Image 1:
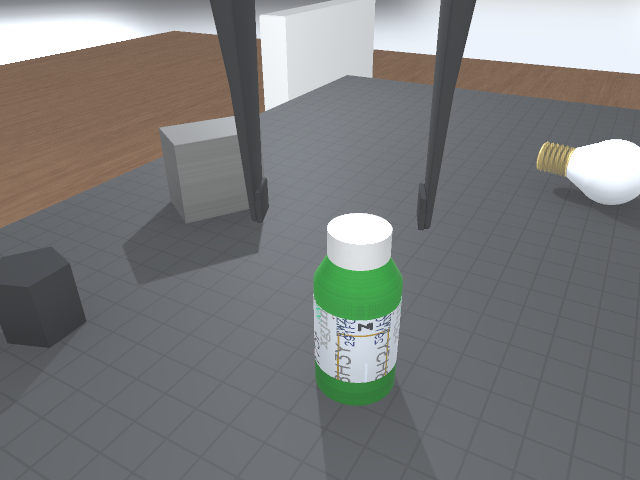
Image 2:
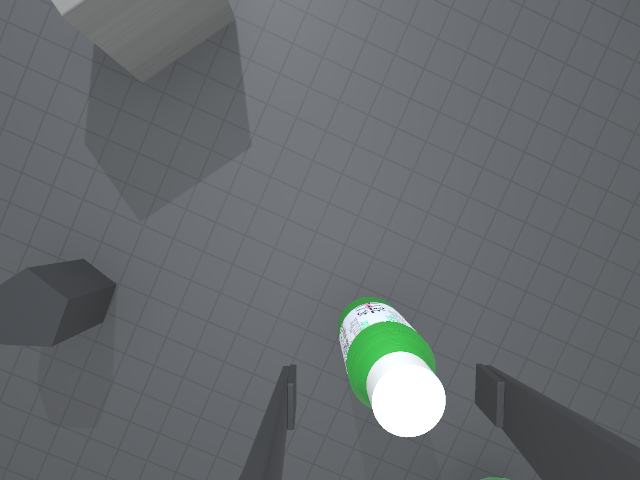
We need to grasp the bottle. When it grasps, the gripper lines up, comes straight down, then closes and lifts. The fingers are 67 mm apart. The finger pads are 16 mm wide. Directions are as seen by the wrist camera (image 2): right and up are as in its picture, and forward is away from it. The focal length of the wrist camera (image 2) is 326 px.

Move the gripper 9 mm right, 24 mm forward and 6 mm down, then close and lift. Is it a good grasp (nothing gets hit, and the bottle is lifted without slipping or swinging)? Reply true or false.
true

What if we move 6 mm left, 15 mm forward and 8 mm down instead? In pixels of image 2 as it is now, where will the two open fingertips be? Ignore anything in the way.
(283, 386) and (442, 385)

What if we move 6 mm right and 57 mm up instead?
(311, 229) and (489, 230)

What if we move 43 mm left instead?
(180, 384) and (360, 383)
